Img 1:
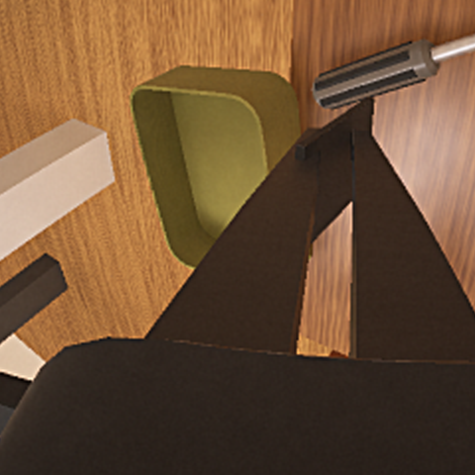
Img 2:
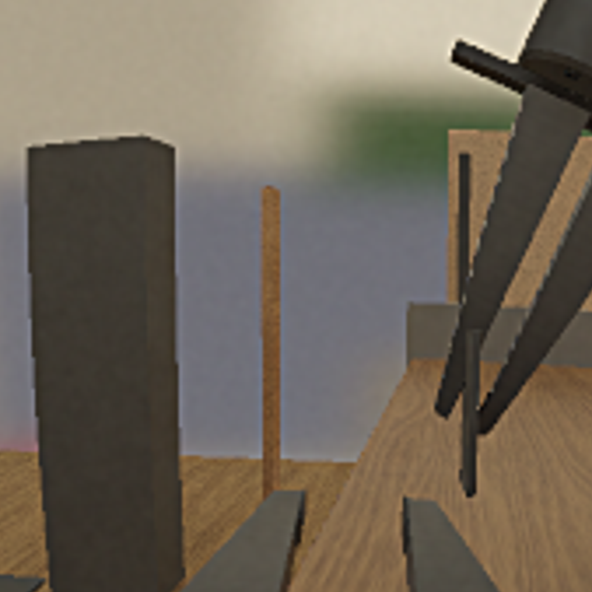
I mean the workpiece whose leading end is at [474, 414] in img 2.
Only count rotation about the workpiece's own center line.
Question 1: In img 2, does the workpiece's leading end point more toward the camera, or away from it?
Toward
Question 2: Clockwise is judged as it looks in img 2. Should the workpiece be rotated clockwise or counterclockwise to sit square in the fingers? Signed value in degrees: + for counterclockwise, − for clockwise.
-24
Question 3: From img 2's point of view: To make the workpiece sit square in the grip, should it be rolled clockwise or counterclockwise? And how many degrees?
Clockwise, 24°
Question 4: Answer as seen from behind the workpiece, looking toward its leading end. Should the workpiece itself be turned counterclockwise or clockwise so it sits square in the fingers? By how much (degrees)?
Counterclockwise, 24°
